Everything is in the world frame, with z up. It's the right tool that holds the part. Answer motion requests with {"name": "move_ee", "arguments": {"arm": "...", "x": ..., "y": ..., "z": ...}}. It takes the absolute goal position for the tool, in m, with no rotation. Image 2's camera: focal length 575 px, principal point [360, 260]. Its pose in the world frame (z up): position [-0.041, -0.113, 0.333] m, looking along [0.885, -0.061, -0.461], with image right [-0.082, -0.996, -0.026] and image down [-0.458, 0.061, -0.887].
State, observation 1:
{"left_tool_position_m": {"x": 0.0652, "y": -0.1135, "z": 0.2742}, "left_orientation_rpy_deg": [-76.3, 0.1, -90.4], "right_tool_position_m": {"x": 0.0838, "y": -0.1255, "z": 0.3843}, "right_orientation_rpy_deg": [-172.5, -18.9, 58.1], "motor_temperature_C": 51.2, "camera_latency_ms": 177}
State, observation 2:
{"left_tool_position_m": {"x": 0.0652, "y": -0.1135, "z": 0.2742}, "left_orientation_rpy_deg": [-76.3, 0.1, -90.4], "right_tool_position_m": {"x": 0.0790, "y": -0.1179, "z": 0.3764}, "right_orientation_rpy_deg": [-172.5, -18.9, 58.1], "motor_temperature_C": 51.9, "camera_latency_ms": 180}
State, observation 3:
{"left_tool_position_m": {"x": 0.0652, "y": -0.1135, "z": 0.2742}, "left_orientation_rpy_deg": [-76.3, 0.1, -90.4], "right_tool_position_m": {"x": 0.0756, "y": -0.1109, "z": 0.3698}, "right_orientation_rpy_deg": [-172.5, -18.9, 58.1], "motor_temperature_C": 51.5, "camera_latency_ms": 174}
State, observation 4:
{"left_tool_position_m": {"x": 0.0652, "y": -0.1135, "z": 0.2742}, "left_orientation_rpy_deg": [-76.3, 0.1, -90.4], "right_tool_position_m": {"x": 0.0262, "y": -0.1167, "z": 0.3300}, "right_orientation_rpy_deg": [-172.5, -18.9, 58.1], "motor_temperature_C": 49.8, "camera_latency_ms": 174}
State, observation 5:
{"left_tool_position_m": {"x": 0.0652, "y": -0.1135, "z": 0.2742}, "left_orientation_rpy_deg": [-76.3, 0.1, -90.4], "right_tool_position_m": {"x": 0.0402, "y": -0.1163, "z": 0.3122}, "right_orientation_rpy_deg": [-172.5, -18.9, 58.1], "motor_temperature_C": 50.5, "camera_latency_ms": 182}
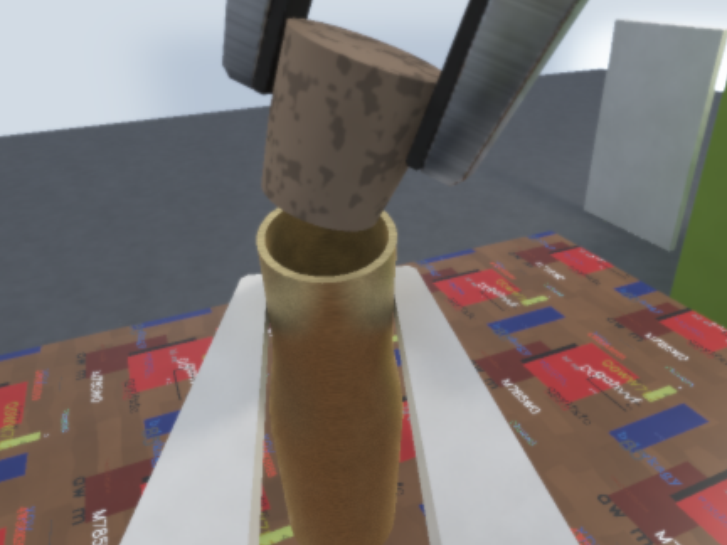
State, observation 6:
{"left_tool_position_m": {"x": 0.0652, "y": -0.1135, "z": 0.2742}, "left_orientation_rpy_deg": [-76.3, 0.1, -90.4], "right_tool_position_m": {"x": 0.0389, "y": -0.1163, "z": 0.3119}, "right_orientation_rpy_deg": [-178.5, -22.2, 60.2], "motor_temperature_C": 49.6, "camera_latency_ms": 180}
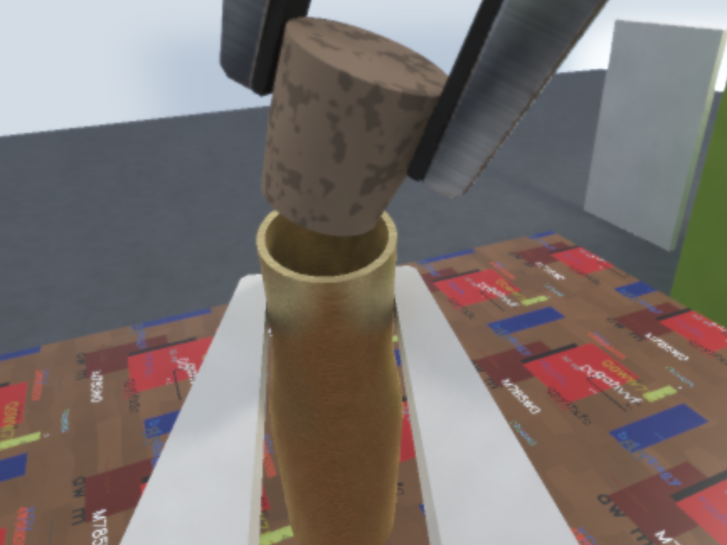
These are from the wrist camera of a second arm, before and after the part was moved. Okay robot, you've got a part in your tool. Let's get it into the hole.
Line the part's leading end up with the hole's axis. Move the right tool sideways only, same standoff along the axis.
{"name": "move_ee", "arguments": {"arm": "right", "x": 0.0470, "y": -0.1170, "z": 0.3140}}
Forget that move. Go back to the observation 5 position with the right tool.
{"name": "move_ee", "arguments": {"arm": "right", "x": 0.0402, "y": -0.1163, "z": 0.3122}}
